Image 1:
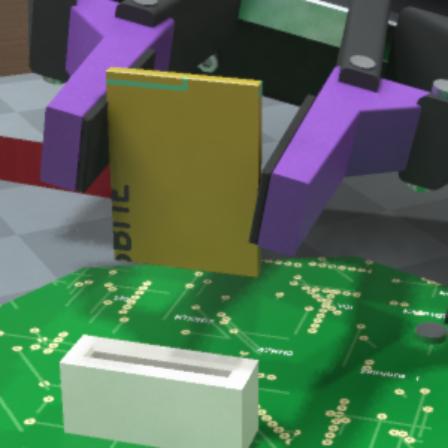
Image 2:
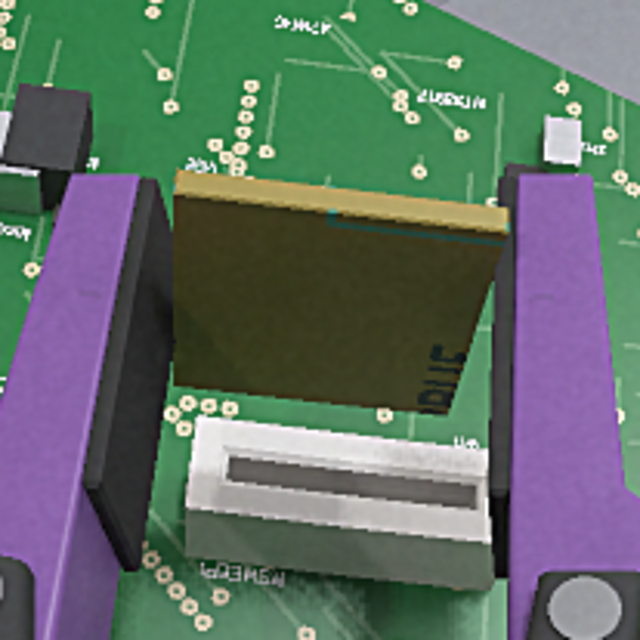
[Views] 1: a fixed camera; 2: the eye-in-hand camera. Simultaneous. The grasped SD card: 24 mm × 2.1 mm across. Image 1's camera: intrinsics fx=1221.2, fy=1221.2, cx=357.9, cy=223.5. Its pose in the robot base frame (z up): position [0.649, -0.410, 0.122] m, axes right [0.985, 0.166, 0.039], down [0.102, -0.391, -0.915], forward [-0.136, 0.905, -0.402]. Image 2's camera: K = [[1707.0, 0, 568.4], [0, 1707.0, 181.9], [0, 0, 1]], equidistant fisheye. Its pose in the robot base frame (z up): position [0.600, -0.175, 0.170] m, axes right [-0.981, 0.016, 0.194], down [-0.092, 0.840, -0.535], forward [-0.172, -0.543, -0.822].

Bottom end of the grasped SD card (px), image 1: [187, 266]
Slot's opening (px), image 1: [159, 361]
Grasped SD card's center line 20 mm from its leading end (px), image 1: [184, 150]
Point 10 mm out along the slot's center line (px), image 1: [158, 308]
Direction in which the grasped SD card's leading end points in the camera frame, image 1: [-0.04, 0.92, 0.40]
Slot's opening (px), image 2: [353, 480]
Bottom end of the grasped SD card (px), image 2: [311, 392]
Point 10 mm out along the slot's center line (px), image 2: [362, 439]
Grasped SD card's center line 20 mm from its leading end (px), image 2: [329, 281]
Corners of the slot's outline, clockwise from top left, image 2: [228, 452], [479, 482], [478, 507], [225, 478]
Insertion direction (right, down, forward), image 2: [-0.19, 0.54, 0.82]
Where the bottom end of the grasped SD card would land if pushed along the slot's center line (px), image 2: [300, 473]
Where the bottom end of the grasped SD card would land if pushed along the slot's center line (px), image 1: [189, 365]
